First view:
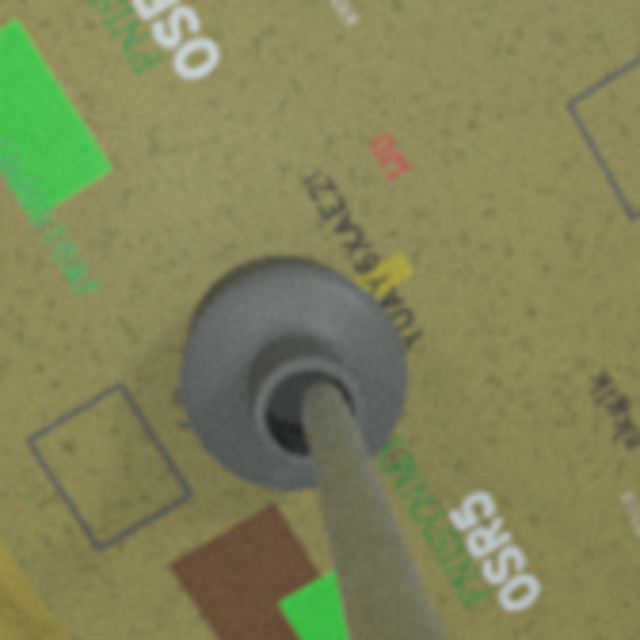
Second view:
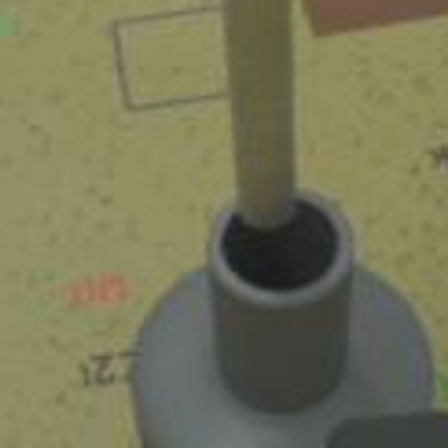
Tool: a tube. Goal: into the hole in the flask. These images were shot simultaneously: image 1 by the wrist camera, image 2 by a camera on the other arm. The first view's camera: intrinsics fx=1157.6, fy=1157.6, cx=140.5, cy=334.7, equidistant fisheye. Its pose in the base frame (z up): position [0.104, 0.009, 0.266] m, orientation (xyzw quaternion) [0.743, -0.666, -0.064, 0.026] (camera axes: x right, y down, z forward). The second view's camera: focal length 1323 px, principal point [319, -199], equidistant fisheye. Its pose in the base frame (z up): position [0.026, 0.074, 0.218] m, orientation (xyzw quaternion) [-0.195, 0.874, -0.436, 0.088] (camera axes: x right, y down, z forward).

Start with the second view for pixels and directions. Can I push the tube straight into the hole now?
Yes. It's lined up and straight, so slide it straight in.
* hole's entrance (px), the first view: [309, 413]
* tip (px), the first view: [322, 405]
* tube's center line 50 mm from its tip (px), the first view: [346, 479]
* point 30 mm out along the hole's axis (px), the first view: [326, 453]
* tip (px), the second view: [266, 205]
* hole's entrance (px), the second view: [280, 242]
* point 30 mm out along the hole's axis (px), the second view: [278, 93]
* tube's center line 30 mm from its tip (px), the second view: [259, 53]
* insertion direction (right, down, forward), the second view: [-0.02, 0.80, 0.60]
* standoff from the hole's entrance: 5.1 mm
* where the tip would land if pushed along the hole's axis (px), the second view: [267, 227]
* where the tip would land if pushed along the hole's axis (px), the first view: [319, 399]
